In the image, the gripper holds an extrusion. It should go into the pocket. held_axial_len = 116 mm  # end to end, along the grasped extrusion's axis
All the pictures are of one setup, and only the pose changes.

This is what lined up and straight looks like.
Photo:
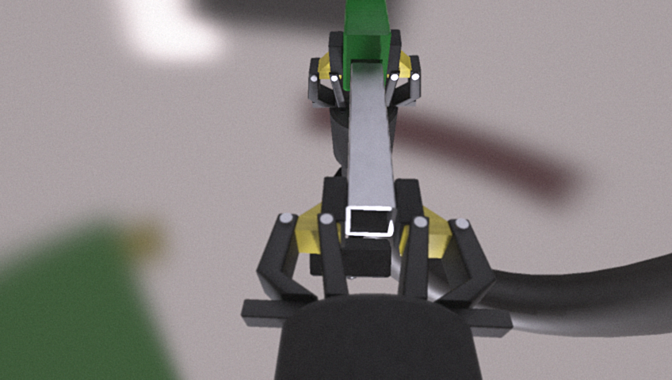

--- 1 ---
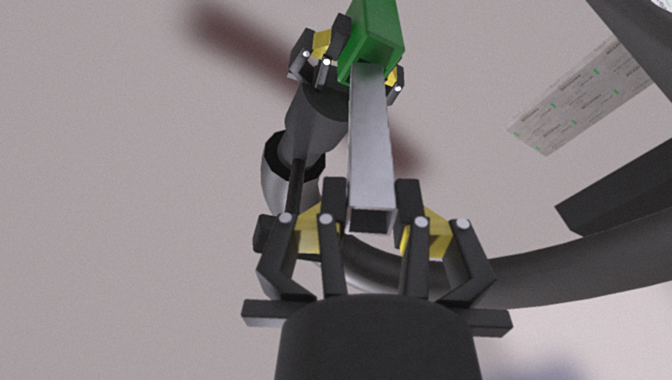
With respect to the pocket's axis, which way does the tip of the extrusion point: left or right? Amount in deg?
1° right
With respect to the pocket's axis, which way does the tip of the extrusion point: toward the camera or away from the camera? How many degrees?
10° away

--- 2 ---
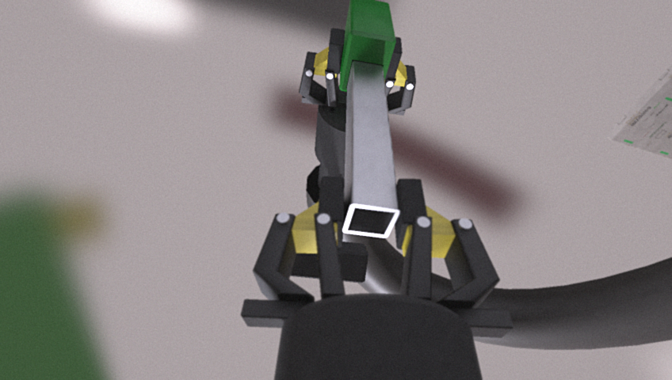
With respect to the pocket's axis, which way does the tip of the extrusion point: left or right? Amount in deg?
0°
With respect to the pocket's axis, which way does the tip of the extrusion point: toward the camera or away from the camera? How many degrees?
0°

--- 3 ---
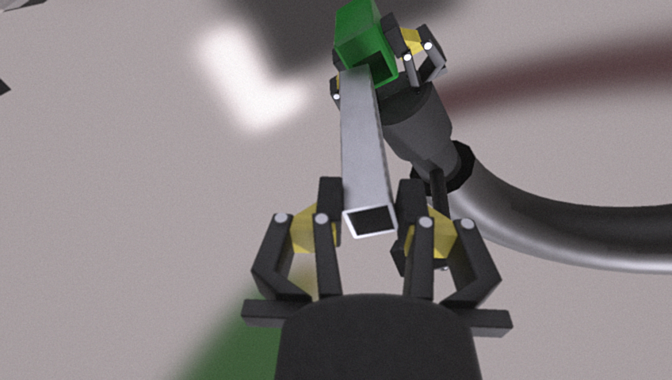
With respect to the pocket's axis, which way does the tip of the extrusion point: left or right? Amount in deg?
2° left
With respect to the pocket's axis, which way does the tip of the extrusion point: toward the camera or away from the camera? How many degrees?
1° away

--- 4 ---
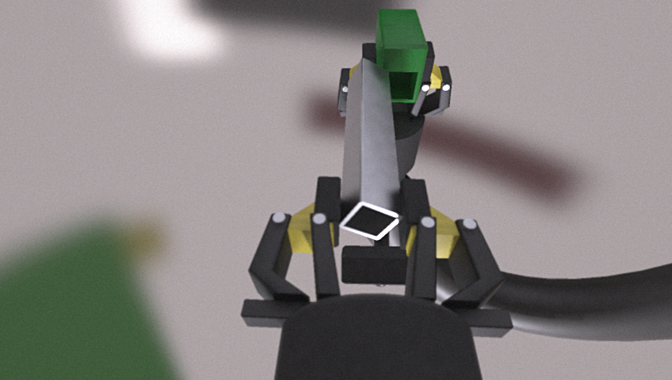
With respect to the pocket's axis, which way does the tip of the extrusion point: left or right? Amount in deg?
1° right
